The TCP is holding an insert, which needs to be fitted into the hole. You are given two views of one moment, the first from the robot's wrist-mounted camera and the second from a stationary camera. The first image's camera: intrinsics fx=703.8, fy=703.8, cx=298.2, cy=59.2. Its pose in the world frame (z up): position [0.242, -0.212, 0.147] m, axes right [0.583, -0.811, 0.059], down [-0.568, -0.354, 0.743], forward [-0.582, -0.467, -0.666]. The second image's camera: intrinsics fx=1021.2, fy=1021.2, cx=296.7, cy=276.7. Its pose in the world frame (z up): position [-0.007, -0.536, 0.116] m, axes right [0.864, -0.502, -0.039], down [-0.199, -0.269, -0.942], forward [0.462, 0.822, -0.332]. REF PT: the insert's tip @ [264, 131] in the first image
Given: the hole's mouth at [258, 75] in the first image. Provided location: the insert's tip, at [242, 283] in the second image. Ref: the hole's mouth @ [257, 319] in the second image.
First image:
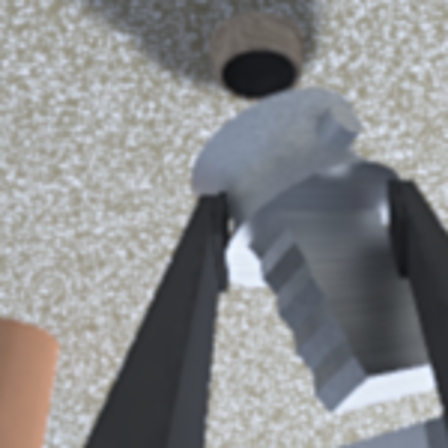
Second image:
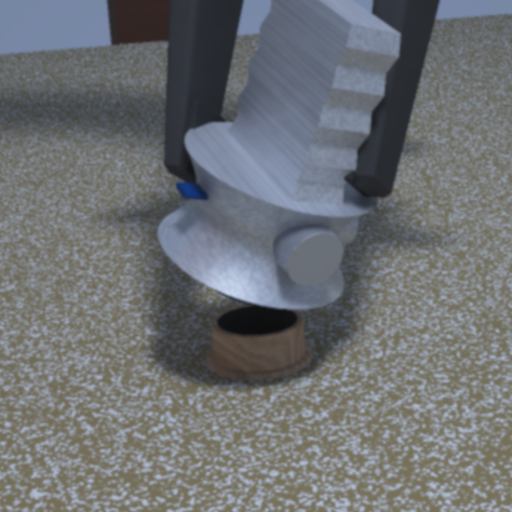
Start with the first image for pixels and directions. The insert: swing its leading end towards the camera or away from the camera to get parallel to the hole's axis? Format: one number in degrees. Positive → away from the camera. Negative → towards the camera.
-2
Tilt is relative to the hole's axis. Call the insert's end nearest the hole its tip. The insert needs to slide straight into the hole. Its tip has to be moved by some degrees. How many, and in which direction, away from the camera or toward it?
2 degrees, toward the camera.
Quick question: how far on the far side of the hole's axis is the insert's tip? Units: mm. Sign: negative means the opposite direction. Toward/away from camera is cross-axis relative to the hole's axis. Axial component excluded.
8.9
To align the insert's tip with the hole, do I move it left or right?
left
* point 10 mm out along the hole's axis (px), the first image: [259, 101]
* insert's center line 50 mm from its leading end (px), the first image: [344, 278]
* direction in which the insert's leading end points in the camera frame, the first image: [-0.43, -0.66, 0.62]
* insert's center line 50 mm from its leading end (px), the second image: [301, 111]
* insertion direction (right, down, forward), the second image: [0.04, 0.94, 0.33]
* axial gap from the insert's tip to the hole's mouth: 13.9 mm
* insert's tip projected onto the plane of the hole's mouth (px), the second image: [245, 331]
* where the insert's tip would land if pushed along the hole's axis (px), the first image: [263, 94]
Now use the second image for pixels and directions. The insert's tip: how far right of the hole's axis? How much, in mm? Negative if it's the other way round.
-3.4
